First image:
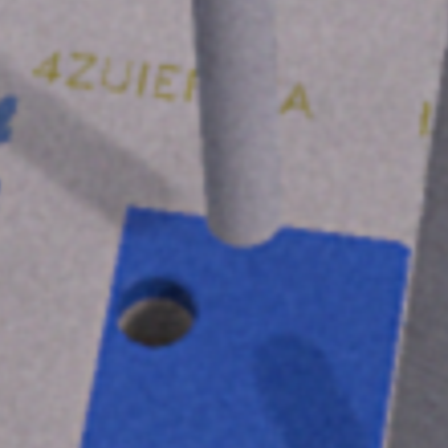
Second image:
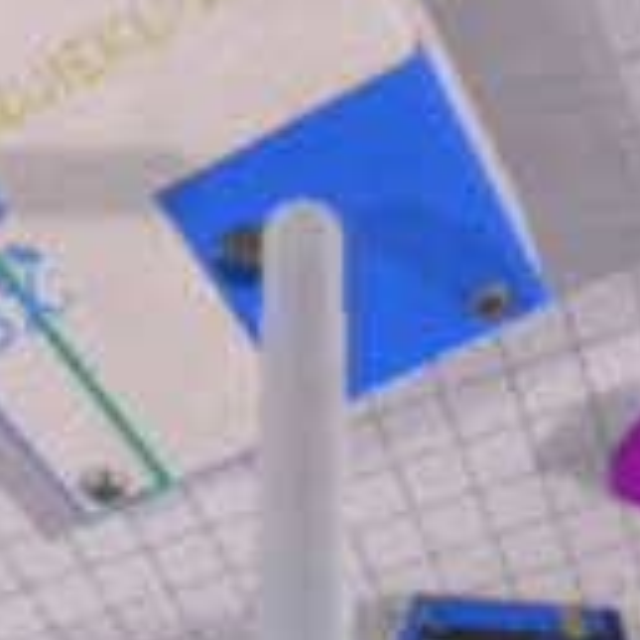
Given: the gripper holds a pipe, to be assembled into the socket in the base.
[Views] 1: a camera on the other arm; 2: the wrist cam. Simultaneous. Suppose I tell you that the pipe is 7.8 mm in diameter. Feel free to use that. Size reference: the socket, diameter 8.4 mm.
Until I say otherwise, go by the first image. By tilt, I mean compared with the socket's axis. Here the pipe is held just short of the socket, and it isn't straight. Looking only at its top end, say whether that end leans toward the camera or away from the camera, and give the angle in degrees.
Away from the camera, 7°

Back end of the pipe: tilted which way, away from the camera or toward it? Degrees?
Away from the camera, 7°

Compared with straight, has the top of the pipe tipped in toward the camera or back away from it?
It has tipped 7 degrees back away from the camera.

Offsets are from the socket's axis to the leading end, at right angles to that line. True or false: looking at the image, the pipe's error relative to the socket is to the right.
True

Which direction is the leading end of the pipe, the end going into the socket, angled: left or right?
right

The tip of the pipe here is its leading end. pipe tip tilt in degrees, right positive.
2

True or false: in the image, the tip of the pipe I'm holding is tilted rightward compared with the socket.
True

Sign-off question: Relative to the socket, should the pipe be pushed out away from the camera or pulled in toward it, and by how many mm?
In toward the camera, 4.9 mm

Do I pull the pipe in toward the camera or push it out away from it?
Pull it in toward the camera, 4.9 mm.

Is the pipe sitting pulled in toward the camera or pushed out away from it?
Pushed out away from the camera, 4.9 mm.
